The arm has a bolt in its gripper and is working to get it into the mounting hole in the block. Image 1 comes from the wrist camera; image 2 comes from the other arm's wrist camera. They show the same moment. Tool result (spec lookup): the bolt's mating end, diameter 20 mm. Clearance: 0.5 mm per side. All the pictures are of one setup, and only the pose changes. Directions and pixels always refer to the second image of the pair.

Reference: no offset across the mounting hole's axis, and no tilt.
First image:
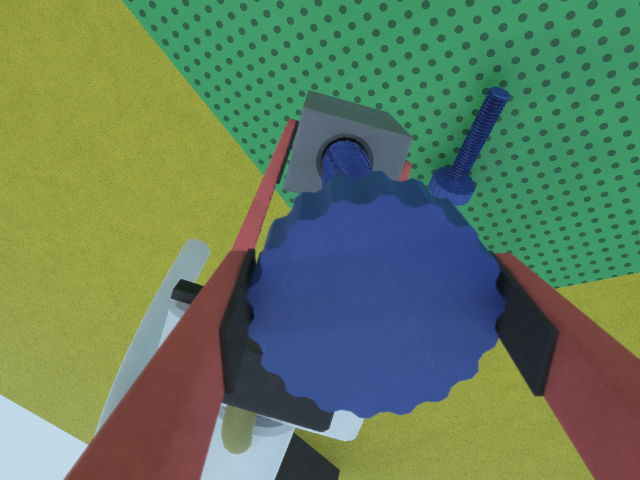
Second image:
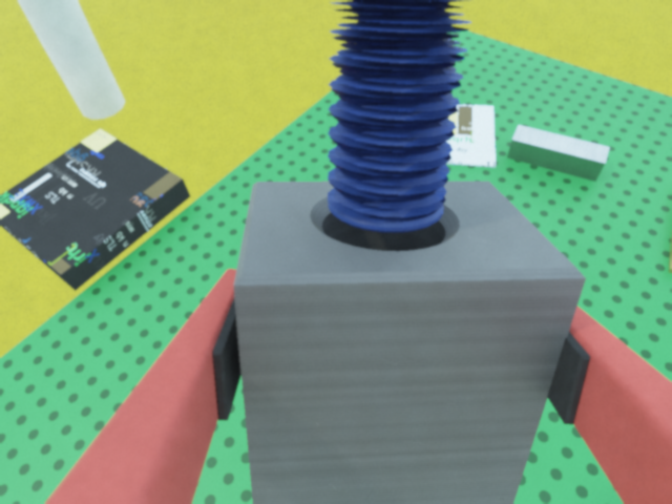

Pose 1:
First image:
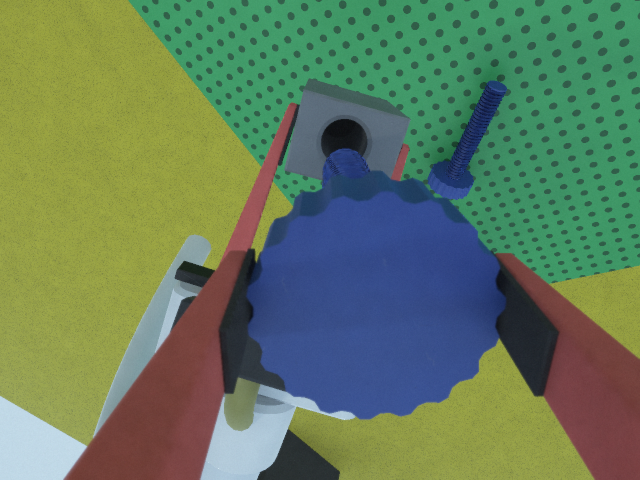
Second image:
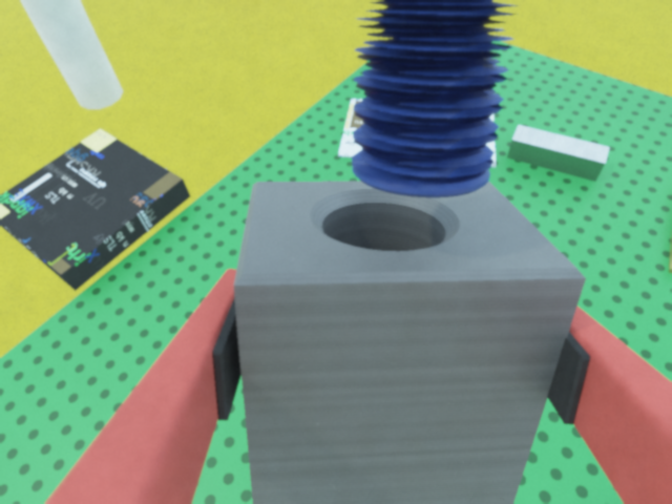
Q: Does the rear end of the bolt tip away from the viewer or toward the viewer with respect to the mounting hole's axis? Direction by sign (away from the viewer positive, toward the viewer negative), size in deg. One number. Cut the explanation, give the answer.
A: +1
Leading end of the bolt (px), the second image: [419, 175]
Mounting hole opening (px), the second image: [384, 215]

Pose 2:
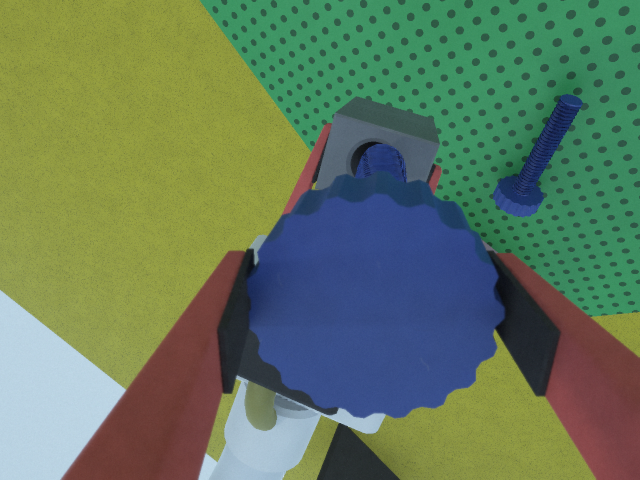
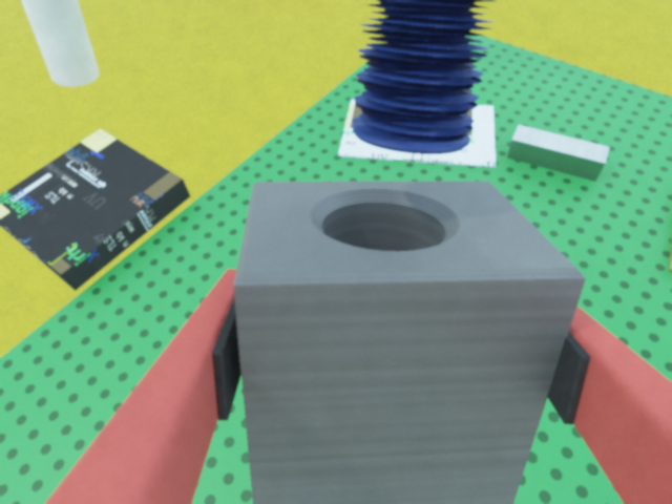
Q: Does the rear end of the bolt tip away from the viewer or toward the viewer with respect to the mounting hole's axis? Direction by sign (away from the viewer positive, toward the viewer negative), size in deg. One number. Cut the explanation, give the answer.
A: +1
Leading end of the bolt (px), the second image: [409, 138]
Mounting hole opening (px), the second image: [384, 215]

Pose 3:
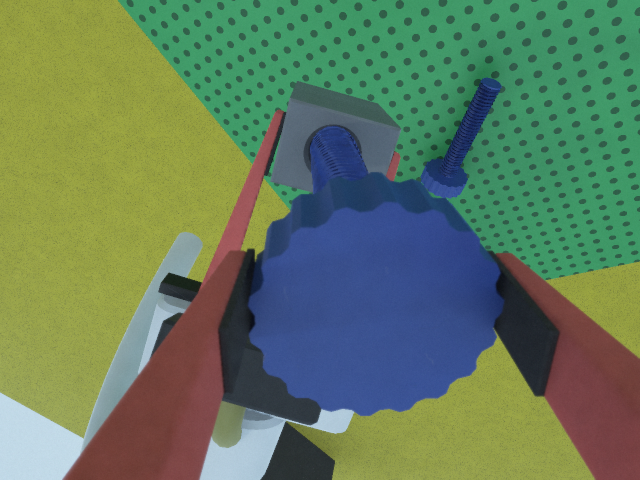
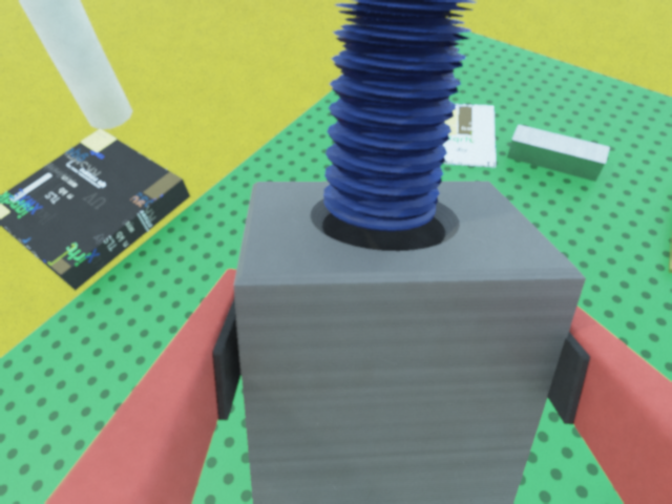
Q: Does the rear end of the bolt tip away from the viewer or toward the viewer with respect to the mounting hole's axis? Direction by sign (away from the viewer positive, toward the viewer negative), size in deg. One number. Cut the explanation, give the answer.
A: -1
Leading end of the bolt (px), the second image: [378, 206]
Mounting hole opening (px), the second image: [384, 215]

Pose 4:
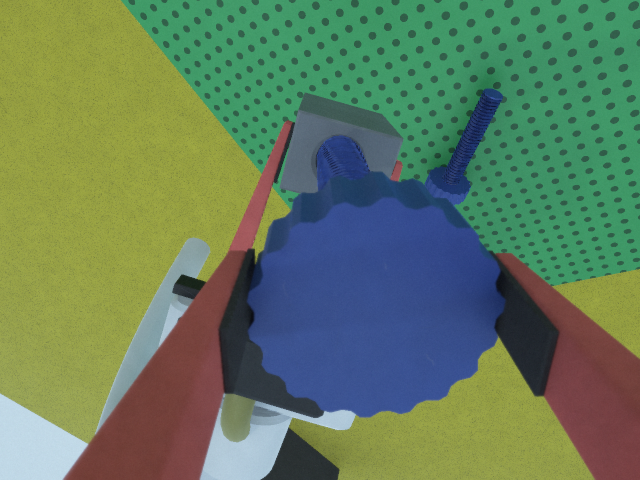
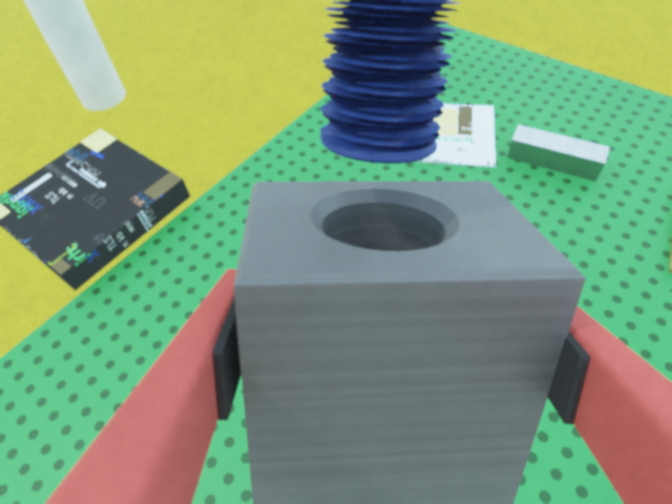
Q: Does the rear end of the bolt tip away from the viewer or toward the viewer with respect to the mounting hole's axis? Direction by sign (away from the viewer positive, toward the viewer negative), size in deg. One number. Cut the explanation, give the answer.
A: -1
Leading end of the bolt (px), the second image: [378, 145]
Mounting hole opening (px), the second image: [384, 215]

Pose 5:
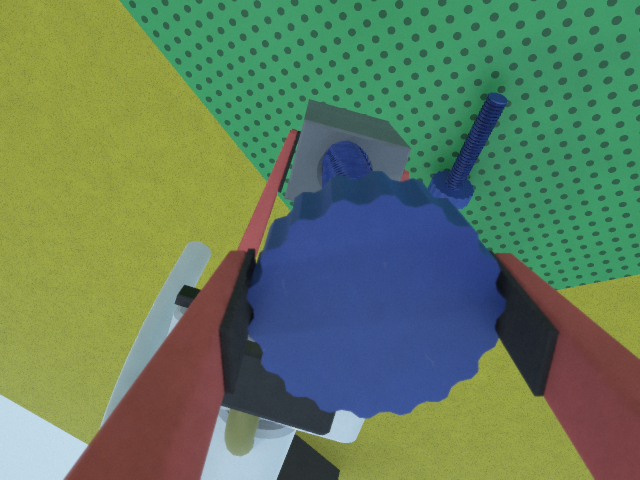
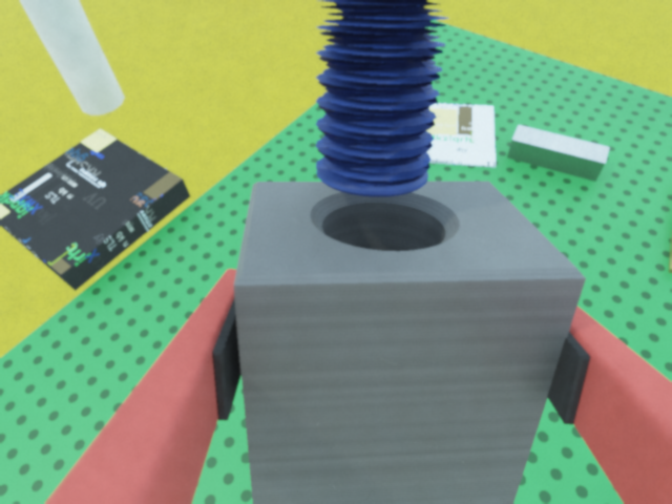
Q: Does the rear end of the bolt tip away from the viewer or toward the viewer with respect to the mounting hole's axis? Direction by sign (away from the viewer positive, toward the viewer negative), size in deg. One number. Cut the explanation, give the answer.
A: 0
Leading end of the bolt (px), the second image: [371, 177]
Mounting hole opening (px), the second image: [384, 215]
